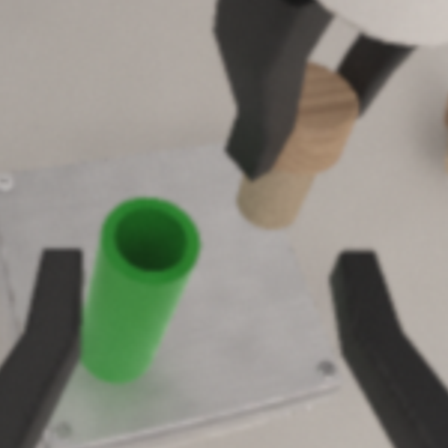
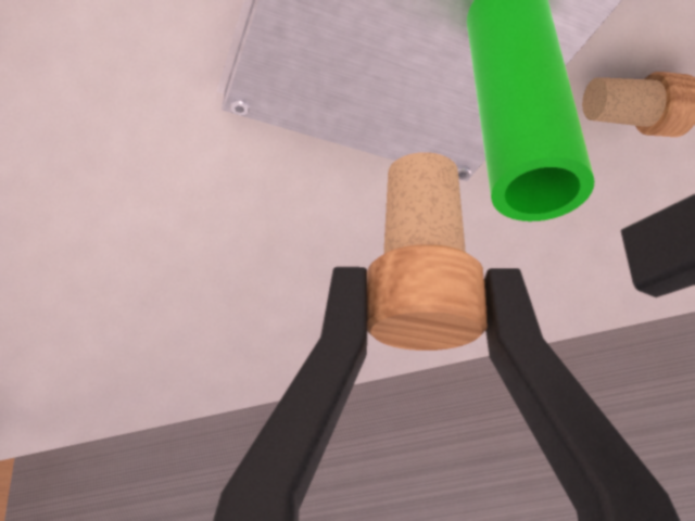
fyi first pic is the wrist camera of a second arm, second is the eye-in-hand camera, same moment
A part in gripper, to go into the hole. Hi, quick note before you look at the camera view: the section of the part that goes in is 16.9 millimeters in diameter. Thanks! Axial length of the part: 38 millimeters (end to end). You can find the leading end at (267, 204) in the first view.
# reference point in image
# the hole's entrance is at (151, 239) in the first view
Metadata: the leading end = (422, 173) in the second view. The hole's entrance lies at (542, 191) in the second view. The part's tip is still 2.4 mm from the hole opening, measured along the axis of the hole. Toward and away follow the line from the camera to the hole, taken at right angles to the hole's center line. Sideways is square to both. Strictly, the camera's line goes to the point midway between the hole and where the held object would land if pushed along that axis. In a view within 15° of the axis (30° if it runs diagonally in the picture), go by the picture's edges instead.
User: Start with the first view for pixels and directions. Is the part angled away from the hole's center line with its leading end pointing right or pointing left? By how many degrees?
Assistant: 5 degrees right
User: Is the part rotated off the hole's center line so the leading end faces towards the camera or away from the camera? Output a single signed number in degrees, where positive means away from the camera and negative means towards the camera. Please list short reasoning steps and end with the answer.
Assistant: Leading end at (267, 204)
30 mm back along its center line: (297, 118)
If it were straight, that would be at (306, 129)
The difference has a component of 7.5 px away from the camera
At about 3.34 px/mm, that's 7.5 / 3.34 = 2.2 mm
Its rear end leans asin(2.2 / 30) = 4° that way, so its leading end points towards the camera
So: -4
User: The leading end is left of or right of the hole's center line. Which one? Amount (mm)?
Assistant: 22.2 mm right
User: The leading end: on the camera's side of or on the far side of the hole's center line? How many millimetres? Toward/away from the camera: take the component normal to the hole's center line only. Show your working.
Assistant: The first view: leading end at (267, 204), hole at (151, 239)
The second view: leading end at (422, 173), hole at (542, 191)
Let g be the gap along the axis, d the offset away from the first view's camera, and s the offset to the right in the first view
s ≈ 22.2 mm
In the first view it looks 16.8 mm out along the axis: 0.53 g + 0.84 d - 0.1 s = 16.8
In the second view it looks -9.5 mm out along the axis: 0.79 g + 0.1 d - 0.6 s = -9.5
Solving: g = 2.1 mm, d = 21.3 mm
So: 21.3 mm to the far side
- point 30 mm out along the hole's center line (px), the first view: (175, 164)
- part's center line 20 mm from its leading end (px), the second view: (424, 252)
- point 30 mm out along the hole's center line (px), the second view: (563, 301)
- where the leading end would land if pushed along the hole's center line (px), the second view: (422, 165)
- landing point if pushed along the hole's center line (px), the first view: (264, 210)
